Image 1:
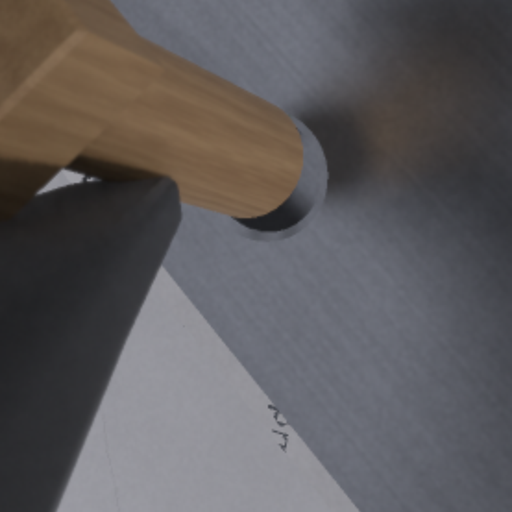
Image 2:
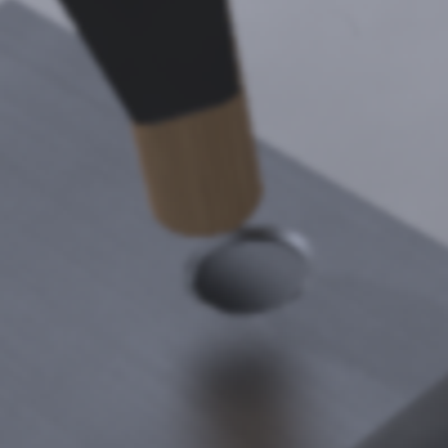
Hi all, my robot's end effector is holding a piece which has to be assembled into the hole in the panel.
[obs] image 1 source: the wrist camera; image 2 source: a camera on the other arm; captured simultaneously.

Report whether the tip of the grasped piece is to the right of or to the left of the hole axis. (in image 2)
Left
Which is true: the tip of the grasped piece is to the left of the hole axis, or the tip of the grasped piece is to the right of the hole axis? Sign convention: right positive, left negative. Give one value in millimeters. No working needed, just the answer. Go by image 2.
-3.2
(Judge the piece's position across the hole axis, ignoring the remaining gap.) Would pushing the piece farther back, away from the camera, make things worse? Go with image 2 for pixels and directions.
No
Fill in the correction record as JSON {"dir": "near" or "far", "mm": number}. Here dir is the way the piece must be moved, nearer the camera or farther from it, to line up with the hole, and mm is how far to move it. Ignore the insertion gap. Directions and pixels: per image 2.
{"dir": "far", "mm": 1.9}
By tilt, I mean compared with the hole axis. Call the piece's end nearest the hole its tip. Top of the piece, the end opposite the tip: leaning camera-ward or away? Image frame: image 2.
Camera-ward
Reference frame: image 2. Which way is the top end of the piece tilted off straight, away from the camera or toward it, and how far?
Toward the camera, 9.4 degrees
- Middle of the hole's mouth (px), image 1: [263, 174]
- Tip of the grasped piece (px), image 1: [245, 157]
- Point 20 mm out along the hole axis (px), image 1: [197, 181]
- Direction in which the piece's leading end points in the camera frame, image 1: [0.46, 0.25, 0.85]
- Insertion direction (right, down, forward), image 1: [0.46, 0.09, 0.88]
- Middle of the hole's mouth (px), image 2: [249, 269]
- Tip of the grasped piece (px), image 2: [206, 193]
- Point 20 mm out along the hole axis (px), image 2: [224, 133]
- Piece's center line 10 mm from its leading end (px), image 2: [193, 132]
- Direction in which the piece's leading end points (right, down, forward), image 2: [0.14, 0.70, 0.70]
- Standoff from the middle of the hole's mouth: 13.6 mm
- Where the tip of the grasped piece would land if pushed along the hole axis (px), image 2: [223, 285]
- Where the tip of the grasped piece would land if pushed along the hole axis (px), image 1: [287, 155]
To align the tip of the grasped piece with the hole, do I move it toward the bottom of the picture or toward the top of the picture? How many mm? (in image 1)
2.0 mm down
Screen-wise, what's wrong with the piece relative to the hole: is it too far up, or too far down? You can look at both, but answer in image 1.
It's too far up on the screen.
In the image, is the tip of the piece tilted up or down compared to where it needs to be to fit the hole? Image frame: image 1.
down
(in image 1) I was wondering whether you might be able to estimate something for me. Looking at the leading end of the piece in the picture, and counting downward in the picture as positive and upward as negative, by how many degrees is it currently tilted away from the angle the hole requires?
+9.4°
